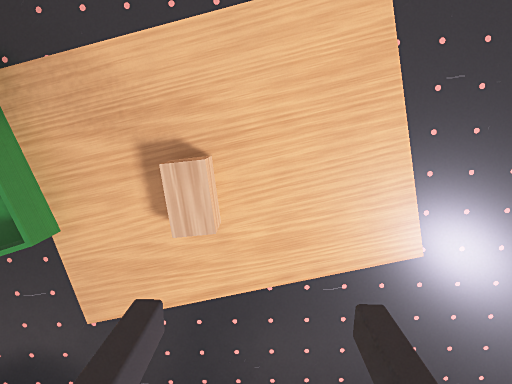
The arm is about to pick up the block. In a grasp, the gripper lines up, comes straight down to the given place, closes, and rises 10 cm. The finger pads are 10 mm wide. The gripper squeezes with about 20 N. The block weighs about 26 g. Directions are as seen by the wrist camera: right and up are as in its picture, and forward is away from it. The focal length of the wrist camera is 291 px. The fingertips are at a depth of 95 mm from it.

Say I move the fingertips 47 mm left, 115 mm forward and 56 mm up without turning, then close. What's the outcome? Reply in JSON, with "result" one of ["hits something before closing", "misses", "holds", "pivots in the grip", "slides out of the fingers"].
{"result": "holds"}

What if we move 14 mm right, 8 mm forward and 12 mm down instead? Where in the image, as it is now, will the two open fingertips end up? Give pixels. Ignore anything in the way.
(209, 341) and (385, 346)

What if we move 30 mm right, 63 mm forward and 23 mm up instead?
(256, 224) and (370, 227)

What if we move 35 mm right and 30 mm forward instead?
(267, 286) and (412, 289)

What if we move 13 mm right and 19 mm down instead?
(203, 372) and (393, 378)
